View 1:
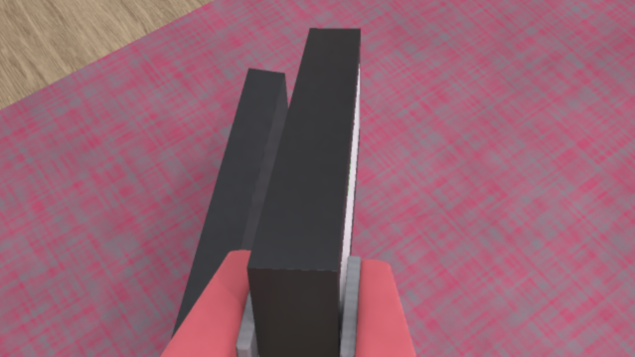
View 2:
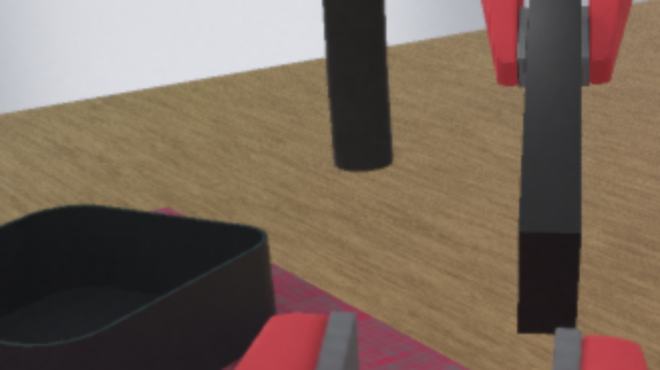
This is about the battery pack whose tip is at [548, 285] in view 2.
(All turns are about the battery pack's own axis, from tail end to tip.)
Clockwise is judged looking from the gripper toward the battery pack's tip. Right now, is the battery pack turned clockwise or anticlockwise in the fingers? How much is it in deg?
Anticlockwise, 3.2 degrees
